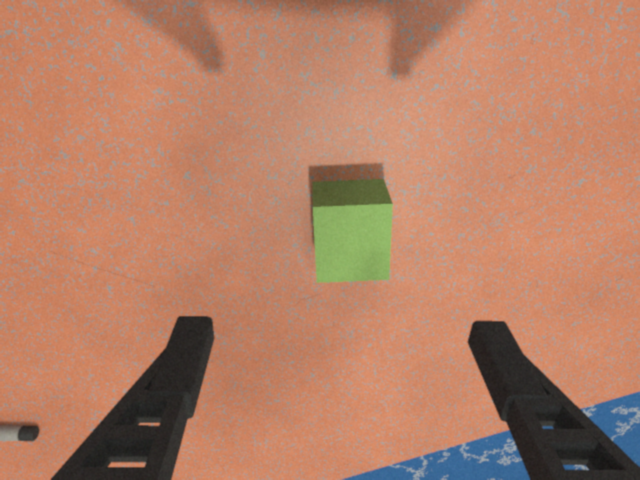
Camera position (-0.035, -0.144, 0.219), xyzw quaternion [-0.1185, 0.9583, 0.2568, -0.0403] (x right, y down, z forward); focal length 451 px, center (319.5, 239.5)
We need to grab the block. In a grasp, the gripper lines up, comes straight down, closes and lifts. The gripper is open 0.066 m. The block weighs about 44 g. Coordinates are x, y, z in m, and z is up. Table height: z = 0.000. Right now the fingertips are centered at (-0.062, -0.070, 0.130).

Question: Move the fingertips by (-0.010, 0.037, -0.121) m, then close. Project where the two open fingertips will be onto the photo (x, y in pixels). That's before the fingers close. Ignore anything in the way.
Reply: (266, 230) and (390, 233)

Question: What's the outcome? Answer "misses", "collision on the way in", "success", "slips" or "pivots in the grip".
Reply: success
